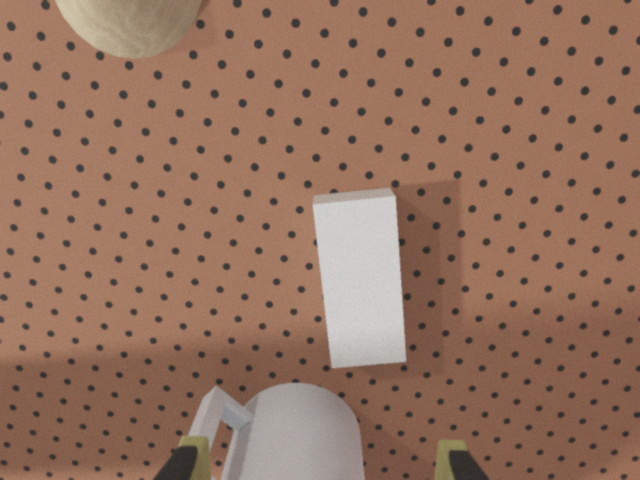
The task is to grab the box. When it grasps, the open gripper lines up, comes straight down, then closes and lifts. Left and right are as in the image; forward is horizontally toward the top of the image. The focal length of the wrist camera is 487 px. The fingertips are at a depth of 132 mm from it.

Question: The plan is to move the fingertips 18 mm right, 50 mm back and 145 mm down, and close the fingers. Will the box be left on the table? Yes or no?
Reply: No

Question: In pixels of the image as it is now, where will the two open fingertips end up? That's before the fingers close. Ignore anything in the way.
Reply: (303, 351) and (407, 353)

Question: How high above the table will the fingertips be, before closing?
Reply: 8 mm
